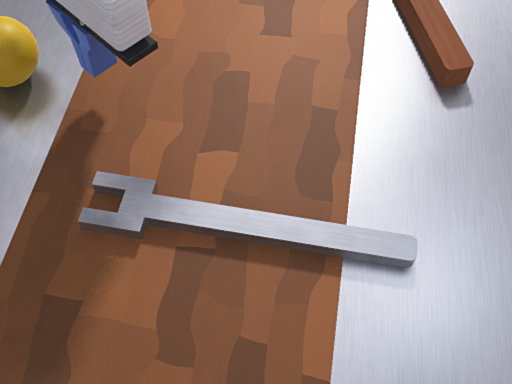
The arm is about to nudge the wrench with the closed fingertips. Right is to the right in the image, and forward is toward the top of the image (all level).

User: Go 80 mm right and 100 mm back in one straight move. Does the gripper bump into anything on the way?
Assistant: No.
